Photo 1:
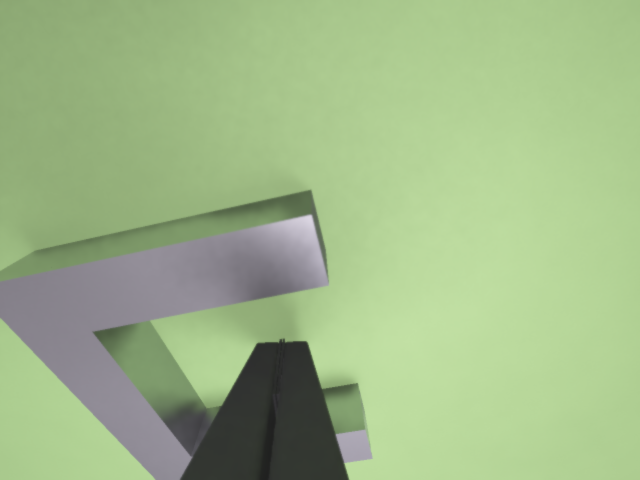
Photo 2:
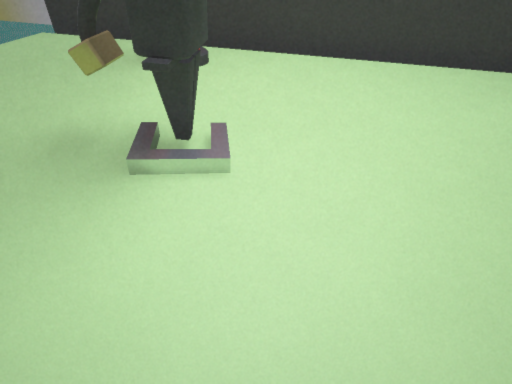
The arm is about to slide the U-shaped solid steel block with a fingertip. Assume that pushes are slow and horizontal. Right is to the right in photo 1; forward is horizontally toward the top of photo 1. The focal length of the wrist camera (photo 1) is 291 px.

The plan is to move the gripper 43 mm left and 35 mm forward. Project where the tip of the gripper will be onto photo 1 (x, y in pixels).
[88, 253]

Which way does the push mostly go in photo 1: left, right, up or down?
left

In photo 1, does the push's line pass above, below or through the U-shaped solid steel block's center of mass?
Above it

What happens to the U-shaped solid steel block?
It slides, and turns counterclockwise by about 20° (seen from above).

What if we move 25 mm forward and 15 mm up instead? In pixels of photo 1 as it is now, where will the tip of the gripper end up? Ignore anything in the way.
[272, 326]

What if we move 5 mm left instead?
[264, 356]

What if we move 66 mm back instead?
[293, 474]
